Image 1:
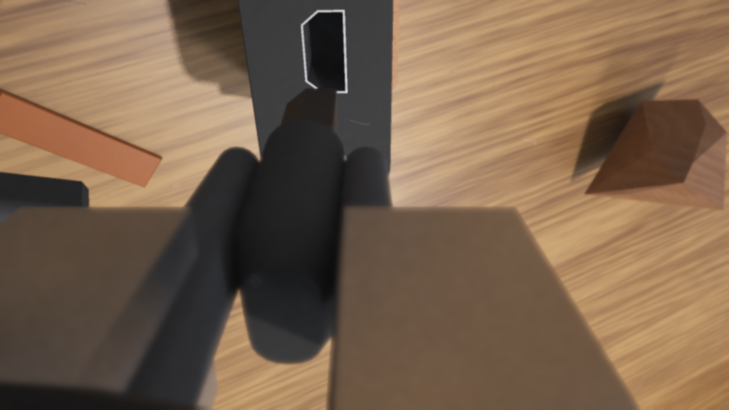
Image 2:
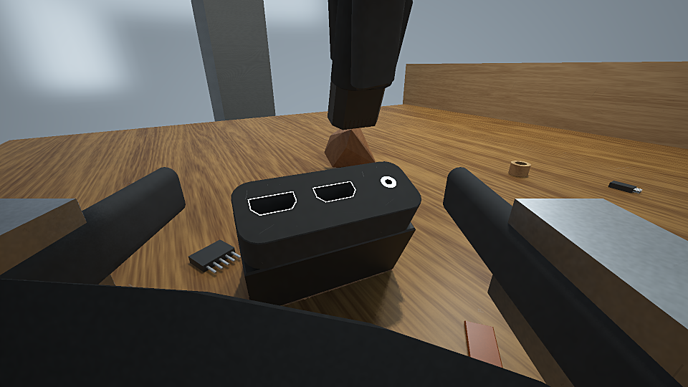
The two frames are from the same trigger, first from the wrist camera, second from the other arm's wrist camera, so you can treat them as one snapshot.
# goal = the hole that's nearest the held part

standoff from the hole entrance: 42 mm
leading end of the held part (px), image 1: [313, 137]
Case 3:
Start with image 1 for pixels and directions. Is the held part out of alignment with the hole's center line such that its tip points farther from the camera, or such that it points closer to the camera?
farther
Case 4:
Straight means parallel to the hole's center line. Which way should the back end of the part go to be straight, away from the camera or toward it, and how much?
Away from the camera, 2 degrees.
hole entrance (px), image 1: [324, 53]
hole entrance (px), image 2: [335, 191]
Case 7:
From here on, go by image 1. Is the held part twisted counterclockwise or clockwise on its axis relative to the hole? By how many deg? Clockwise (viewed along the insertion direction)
1 deg clockwise
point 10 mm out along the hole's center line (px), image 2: [338, 177]
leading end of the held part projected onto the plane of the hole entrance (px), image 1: [324, 61]
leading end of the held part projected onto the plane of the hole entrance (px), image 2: [339, 191]
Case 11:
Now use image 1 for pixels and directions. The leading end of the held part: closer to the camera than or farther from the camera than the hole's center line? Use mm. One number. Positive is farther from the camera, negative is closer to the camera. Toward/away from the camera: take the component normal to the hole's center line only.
+2
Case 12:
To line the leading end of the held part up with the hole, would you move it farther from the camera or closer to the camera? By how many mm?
2 mm closer
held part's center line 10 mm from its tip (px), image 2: [358, 99]
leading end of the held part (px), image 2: [354, 121]
